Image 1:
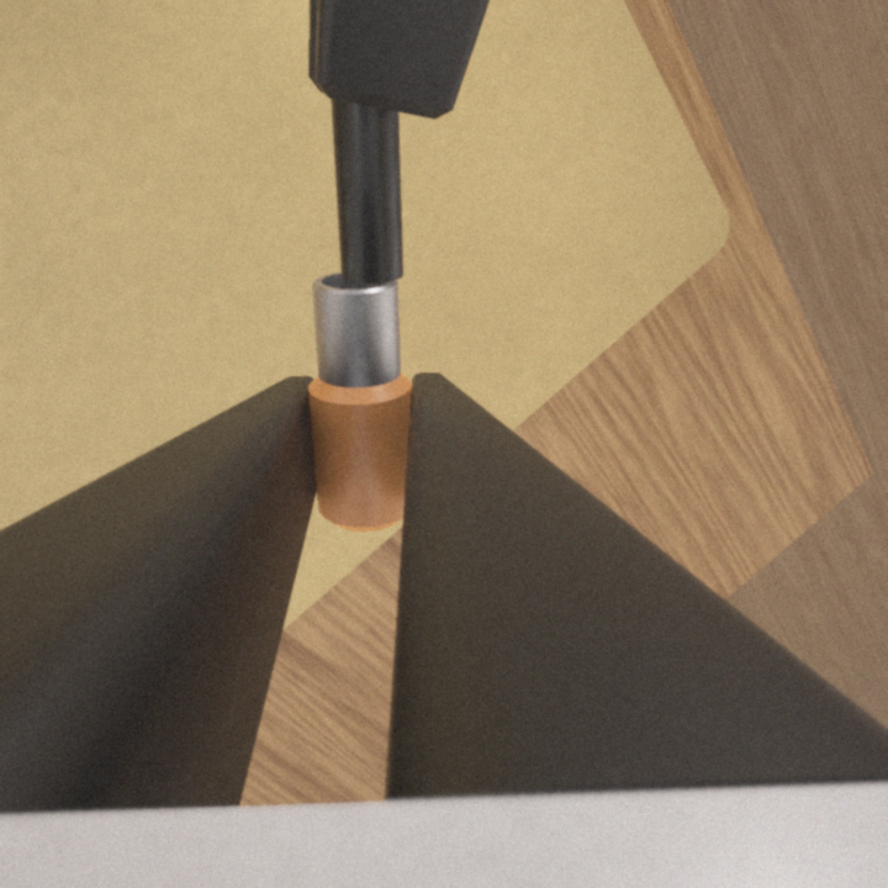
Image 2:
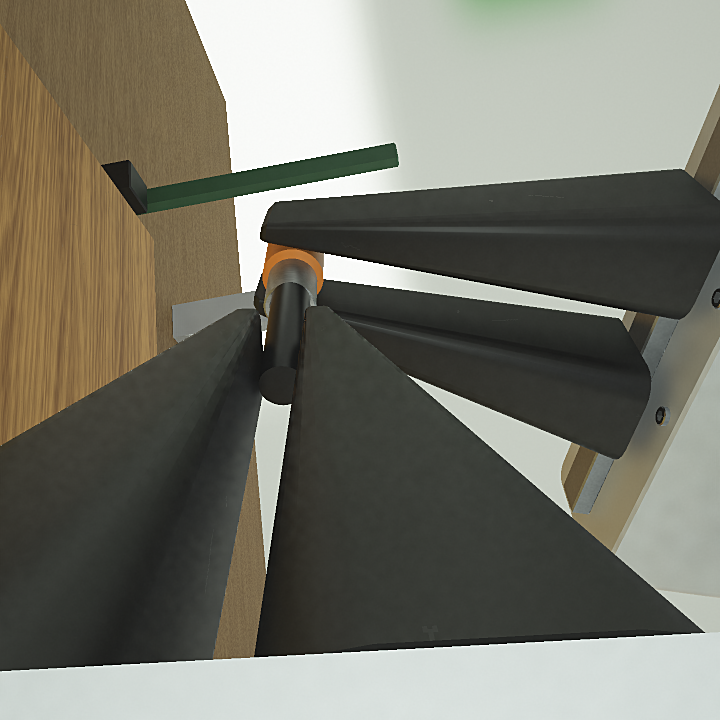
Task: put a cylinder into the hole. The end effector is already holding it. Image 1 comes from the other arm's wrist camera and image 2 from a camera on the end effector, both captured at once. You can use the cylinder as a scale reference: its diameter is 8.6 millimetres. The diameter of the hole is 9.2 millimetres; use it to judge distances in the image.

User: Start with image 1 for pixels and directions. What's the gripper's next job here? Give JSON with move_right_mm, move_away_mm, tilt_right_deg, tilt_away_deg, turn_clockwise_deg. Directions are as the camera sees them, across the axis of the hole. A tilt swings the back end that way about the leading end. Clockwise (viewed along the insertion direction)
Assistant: {"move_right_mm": -2.4, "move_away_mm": 0.1, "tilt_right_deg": 0, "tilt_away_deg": 0, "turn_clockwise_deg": 0}
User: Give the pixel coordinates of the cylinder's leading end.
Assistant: (372, 275)
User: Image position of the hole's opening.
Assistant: (354, 280)
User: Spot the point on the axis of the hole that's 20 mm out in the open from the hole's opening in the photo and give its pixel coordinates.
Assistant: (346, 126)
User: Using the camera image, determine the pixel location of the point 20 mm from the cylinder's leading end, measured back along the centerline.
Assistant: (365, 120)
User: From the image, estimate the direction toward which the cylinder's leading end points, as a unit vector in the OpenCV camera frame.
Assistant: [0.01, 0.91, 0.41]
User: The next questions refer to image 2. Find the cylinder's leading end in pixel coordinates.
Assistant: (290, 299)
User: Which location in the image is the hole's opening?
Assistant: (290, 307)
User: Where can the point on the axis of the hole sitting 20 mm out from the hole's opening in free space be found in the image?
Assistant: (285, 355)
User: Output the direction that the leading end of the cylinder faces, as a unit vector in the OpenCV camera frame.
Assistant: [-0.04, -0.53, 0.85]
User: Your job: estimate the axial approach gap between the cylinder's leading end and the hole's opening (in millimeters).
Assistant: 0.6 mm
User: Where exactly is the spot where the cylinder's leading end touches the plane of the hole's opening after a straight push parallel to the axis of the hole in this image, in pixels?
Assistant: (290, 298)
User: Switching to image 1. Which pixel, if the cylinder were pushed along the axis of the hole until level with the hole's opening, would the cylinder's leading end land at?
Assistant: (372, 279)
